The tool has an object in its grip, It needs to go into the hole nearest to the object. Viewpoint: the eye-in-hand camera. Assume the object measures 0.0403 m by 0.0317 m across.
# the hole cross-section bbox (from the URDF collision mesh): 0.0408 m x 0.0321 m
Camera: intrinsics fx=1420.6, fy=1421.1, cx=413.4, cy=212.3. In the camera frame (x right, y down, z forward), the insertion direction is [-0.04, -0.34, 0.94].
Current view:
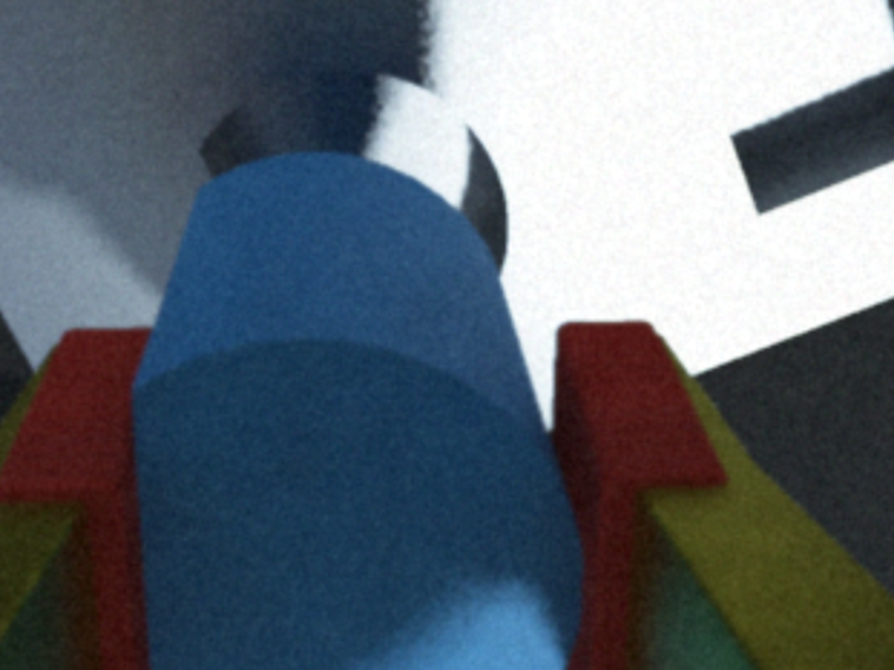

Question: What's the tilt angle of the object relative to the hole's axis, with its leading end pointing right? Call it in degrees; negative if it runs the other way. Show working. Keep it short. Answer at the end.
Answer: Leading end at x=317, y=339
30 mm back along its center line: x=311, y=478
If it were straight, that would be at x=308, y=489
The difference has a component of 2.8 px right
At about 11.94 px/mm, that's 2.8 / 11.94 = 0.2 mm
Its tail end leans asin(0.2 / 30) = 0° that way
Final answer: 0
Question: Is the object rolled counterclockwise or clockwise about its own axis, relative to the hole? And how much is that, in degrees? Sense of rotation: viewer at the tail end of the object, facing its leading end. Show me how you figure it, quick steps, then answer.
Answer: Across its leading end, its midline runs from x=164, y=342 to x=469, y=335
Matched to the hole, that would run from x=179, y=396 to x=457, y=280
So it's rolled about 23° clockwise
Final answer: 23 degrees clockwise
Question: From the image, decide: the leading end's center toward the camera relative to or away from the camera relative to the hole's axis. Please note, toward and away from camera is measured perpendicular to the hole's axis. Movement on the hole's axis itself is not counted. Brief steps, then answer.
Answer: Leading end at x=317, y=339, hole at x=344, y=233
Gap along the axis ≈ 28.0 mm
Pushed straight in, it lands at x=323, y=242
Its miss has a component of 10.2 px away from the camera
Scale that way ≈ 7.65 px/mm
Offset = 10.2 / 7.65 = 1.3 mm
Final answer: away
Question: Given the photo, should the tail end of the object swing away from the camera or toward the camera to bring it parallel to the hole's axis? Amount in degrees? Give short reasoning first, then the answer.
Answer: If it were straight, the object would be seen about 25° from end-on
It's seen about 23° from end-on
Its tail end leans 25 - 23 = 2° toward the camera, so its leading end points away from the camera
Final answer: 2 degrees away
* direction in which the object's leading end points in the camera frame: [-0.05, -0.31, 0.95]
